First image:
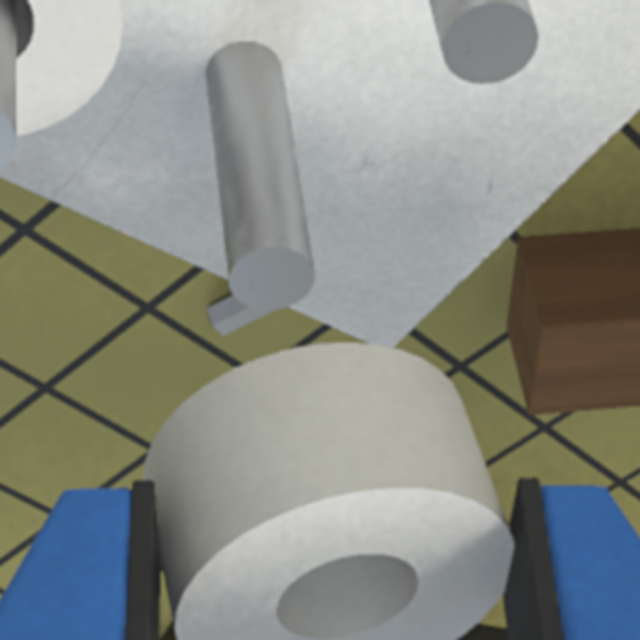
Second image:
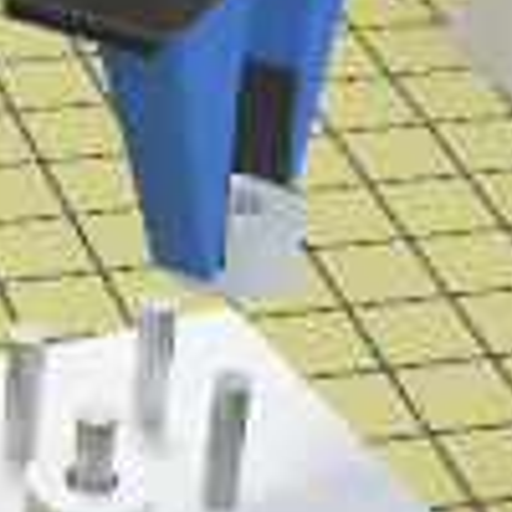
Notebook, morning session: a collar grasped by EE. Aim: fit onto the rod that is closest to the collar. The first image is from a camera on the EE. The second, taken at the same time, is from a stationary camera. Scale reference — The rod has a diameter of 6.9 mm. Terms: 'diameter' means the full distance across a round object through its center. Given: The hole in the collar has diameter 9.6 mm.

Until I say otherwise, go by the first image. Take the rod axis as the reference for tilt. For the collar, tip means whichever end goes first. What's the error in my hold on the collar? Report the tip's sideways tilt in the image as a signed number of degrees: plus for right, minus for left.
-7°
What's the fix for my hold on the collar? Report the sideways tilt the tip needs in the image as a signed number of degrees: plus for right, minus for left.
7°
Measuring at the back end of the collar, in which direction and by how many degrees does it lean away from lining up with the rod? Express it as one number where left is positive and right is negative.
-7°
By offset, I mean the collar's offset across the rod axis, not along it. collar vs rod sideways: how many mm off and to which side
1 mm, right
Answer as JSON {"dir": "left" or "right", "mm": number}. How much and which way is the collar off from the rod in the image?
{"dir": "right", "mm": 1}
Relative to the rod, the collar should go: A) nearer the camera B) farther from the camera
B
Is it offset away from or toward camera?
Toward
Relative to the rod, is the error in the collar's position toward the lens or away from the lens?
Toward the lens
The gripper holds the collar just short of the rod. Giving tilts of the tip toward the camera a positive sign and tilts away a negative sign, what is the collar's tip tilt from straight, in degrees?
+2°
